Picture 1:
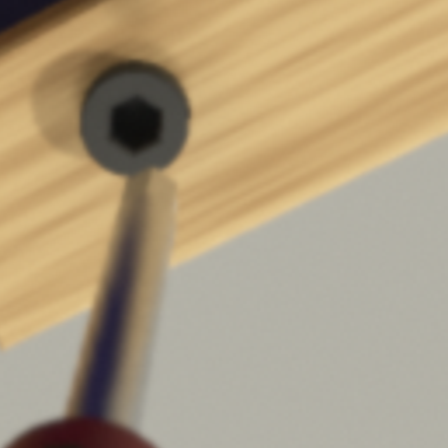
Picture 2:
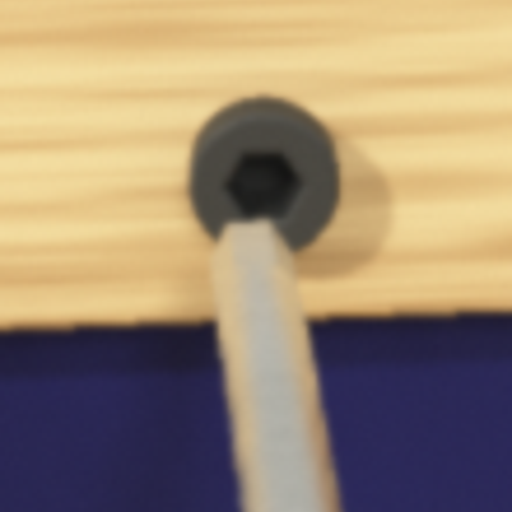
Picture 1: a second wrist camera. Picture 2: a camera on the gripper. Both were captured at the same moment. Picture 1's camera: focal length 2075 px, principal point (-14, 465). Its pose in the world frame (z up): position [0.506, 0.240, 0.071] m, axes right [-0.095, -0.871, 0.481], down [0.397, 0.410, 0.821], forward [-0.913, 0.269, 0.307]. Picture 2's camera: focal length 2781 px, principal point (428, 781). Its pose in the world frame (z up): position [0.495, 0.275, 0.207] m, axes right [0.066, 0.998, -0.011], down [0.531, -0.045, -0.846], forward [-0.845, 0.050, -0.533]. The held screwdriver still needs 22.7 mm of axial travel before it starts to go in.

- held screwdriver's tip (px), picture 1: (151, 194)
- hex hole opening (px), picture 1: (134, 124)
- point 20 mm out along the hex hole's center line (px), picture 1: (128, 170)
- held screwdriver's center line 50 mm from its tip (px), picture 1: (114, 365)
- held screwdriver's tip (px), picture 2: (250, 254)
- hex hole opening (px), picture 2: (264, 188)
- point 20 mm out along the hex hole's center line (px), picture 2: (268, 276)
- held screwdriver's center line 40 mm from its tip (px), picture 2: (285, 475)
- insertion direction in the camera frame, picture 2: [-0.07, -0.53, 0.84]
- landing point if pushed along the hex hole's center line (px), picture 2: (247, 156)
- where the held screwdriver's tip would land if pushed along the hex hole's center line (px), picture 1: (155, 141)
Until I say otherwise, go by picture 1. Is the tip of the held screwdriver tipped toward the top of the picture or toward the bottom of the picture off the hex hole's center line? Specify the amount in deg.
up, 1 degree
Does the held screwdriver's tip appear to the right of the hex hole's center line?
yes
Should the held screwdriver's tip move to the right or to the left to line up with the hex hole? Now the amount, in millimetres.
left, 2.6 mm
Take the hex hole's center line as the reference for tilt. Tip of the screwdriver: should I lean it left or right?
Left.
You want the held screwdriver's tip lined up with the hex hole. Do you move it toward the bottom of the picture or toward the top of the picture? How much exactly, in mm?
up, 1.9 mm
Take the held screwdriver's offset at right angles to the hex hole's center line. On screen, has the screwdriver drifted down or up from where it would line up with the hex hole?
Down
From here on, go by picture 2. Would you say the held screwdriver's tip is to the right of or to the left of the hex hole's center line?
left
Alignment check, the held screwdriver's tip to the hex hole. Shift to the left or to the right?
right
